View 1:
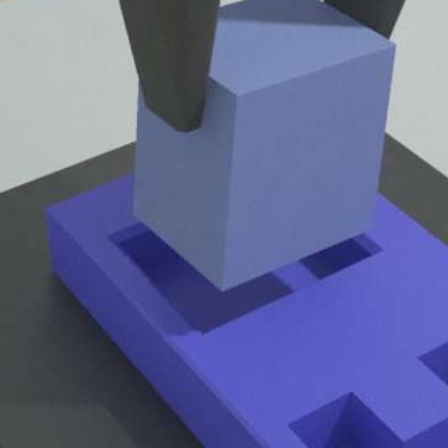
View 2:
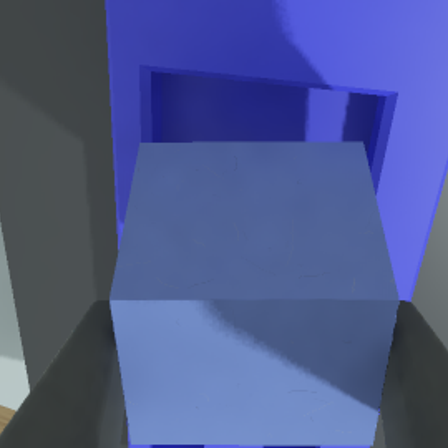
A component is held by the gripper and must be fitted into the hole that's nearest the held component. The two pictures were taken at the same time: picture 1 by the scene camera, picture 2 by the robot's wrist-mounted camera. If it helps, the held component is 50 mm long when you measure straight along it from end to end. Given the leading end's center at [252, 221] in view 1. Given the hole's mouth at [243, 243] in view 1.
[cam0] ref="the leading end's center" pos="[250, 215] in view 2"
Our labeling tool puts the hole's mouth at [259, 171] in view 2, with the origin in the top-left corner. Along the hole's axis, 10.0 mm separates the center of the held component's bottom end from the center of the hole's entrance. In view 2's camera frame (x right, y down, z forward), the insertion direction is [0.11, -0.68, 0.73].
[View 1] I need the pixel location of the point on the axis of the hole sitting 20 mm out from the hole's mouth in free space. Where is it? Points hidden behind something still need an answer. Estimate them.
[242, 176]
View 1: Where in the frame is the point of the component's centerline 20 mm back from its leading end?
[258, 149]
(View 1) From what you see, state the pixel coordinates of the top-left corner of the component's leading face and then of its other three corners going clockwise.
[132, 214], [278, 161], [372, 229], [222, 292]
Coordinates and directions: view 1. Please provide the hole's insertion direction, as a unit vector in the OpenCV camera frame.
[0.03, 0.87, 0.48]
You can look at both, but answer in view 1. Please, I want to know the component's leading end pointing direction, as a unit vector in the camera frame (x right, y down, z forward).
[-0.05, 0.90, 0.43]
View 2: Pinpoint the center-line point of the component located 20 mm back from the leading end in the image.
[251, 272]
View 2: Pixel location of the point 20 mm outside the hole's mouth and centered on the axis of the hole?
[250, 222]
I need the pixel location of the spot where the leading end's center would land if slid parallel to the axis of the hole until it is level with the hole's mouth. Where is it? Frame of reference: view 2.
[254, 191]
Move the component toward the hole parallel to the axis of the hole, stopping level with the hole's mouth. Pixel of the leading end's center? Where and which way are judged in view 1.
[253, 254]
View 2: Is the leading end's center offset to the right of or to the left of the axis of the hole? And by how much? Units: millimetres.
0 mm
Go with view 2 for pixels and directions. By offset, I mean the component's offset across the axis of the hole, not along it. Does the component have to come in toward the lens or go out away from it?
in
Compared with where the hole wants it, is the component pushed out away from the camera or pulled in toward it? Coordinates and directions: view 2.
Pushed out
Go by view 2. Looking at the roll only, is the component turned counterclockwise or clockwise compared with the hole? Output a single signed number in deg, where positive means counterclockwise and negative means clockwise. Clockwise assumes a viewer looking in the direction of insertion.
4
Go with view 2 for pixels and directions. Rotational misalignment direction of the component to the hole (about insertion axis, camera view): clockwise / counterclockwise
counterclockwise
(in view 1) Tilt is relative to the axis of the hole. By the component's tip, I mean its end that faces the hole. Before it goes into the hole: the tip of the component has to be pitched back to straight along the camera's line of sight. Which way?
Away from the lens
